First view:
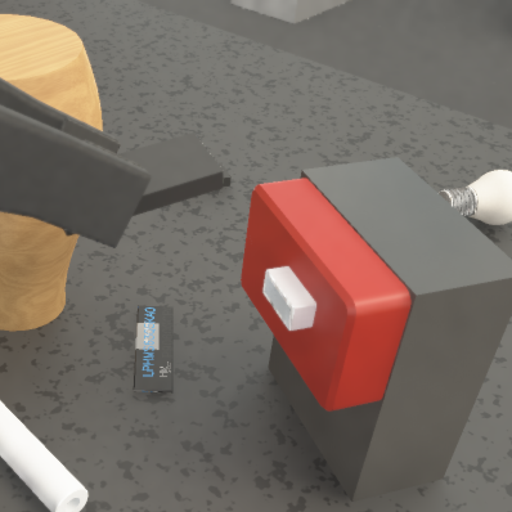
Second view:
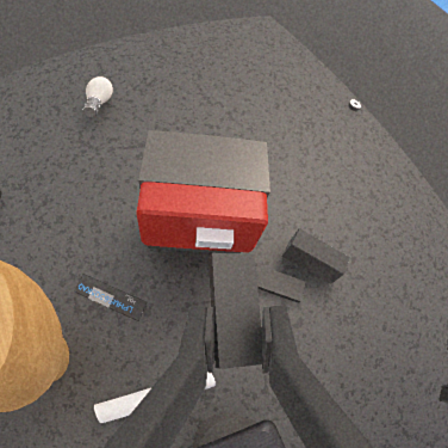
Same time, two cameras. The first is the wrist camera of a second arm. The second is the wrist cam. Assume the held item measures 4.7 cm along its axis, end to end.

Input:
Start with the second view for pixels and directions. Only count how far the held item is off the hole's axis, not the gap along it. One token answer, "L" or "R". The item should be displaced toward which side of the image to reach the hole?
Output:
L
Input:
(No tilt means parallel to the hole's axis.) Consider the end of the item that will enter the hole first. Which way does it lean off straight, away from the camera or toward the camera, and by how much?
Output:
Toward the camera, 7.5°
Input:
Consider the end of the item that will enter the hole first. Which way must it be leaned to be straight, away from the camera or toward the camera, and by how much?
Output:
Away from the camera, 7.5°
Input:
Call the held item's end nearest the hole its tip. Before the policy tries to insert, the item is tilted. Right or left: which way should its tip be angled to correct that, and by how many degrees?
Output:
Right, 4.4 degrees
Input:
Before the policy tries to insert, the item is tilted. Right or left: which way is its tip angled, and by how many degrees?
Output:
Left, 4.4 degrees
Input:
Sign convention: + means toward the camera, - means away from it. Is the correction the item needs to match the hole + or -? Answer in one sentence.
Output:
The correction is -.
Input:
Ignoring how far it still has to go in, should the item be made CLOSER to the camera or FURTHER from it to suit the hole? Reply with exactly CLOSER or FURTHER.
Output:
FURTHER
